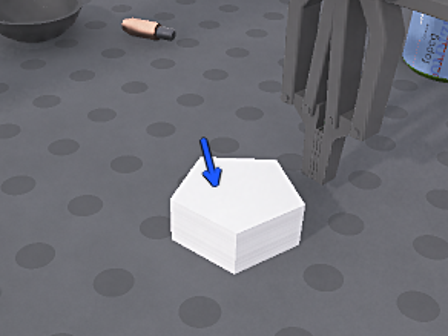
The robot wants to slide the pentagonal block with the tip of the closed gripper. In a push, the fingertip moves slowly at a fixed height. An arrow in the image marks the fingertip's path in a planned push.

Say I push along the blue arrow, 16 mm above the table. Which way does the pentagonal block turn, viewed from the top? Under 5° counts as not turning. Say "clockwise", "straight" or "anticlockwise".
anticlockwise
